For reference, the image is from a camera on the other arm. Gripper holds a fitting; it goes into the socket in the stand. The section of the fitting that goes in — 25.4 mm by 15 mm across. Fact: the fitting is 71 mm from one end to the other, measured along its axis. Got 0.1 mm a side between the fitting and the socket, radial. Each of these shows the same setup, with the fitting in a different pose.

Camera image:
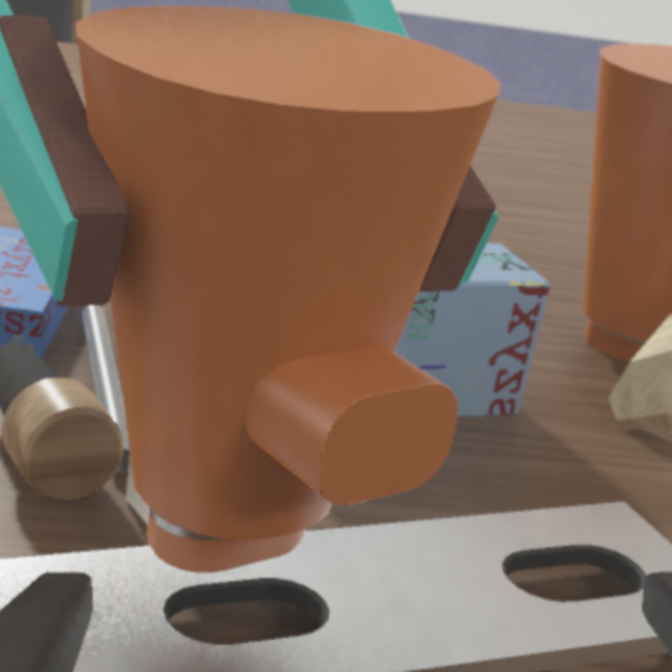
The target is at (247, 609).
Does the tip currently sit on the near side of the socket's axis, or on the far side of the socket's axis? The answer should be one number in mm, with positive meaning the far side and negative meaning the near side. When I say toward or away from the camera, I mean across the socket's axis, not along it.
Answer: -1.4
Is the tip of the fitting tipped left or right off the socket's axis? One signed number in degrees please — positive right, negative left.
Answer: 0

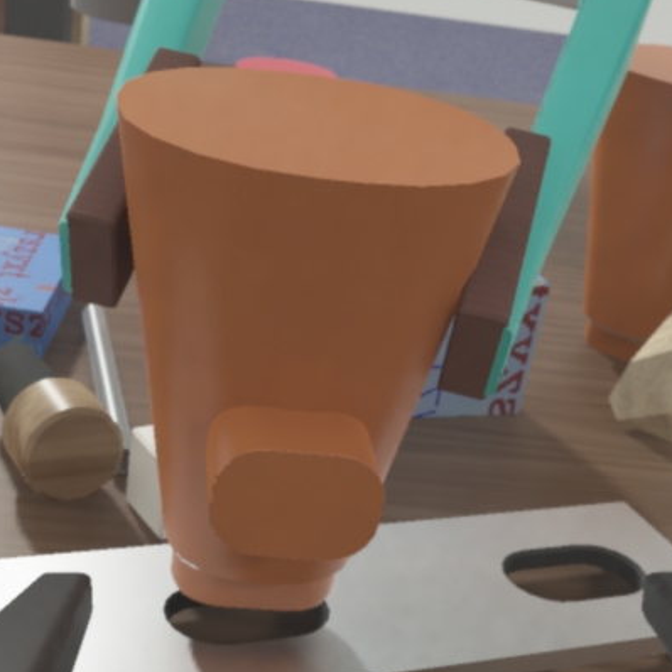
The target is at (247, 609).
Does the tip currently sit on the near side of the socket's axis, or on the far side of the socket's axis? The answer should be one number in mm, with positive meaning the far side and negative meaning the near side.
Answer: 0.0
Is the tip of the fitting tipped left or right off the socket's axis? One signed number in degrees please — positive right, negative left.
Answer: 0

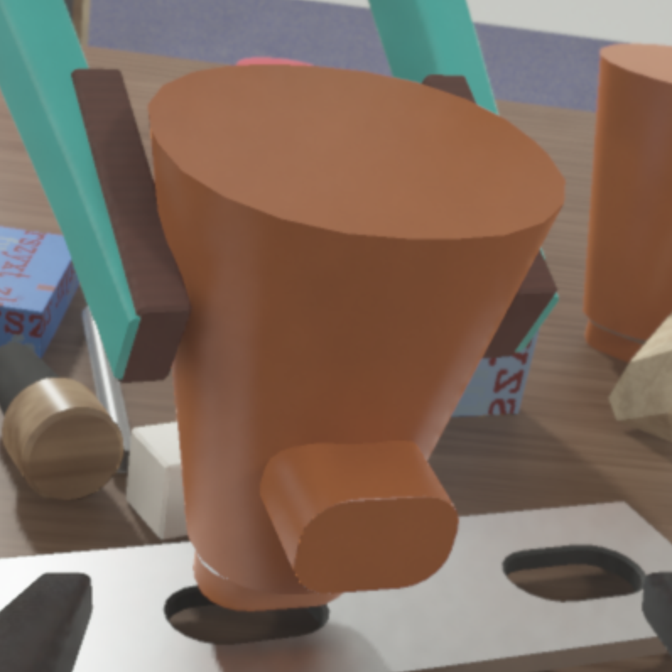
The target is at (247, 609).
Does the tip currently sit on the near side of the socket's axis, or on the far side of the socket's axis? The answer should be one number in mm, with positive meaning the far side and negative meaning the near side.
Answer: 1.8
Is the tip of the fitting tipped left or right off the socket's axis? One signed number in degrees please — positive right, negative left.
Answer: -2

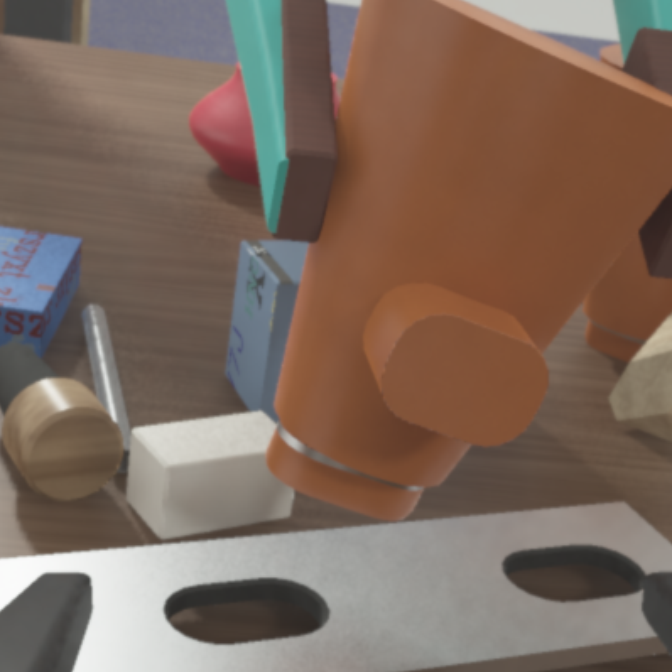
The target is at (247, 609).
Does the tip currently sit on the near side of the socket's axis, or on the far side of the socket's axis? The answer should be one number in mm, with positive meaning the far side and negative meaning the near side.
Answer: 12.1
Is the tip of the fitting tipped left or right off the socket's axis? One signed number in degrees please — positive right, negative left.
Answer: -14

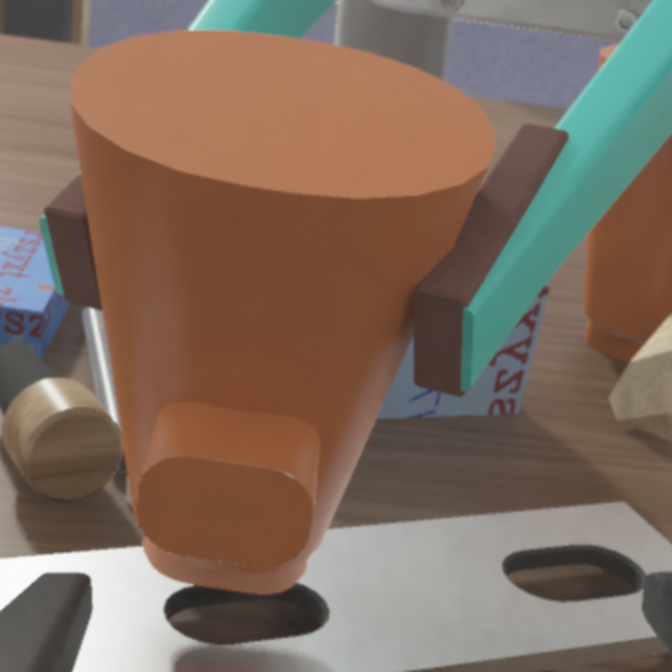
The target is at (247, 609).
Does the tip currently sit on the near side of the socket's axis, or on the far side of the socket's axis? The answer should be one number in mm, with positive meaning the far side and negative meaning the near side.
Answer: -0.3

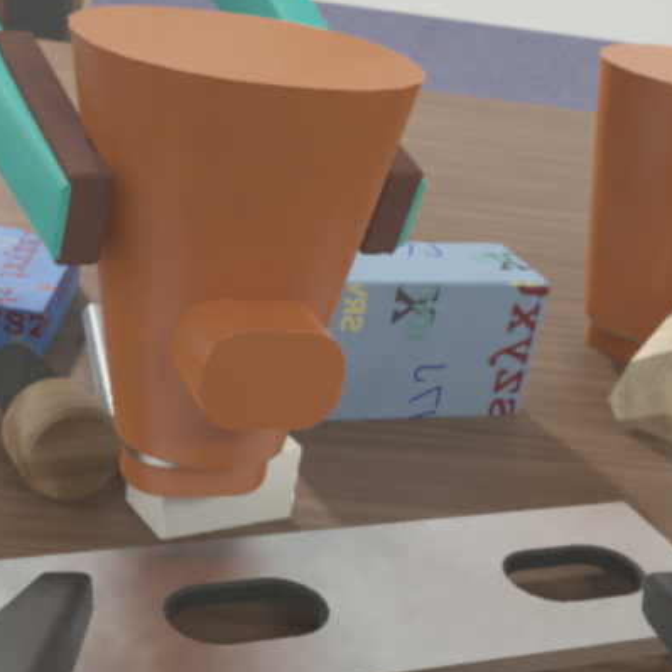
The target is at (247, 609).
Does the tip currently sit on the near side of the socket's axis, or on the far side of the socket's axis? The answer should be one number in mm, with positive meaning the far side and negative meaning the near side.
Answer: 27.7
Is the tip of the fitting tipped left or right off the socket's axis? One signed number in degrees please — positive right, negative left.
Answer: -1

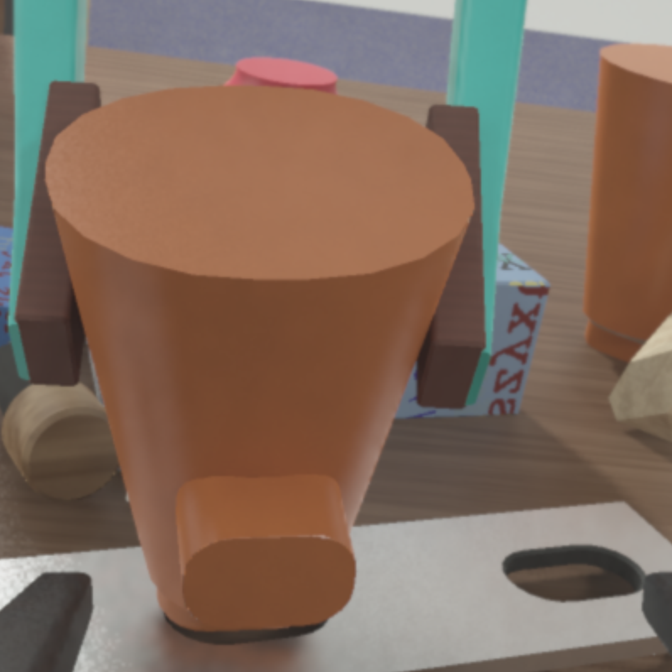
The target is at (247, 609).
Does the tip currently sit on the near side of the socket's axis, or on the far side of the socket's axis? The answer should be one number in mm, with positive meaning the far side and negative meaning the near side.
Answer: -0.8
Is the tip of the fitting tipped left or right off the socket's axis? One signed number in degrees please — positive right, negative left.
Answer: 4

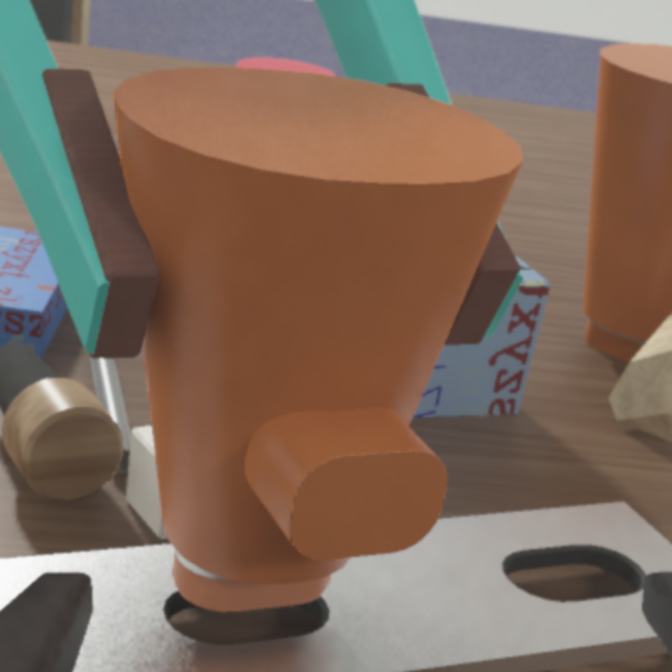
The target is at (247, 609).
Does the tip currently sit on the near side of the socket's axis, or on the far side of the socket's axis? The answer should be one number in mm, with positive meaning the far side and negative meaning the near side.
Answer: 0.0
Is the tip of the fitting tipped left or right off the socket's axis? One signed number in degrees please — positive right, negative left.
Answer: 0
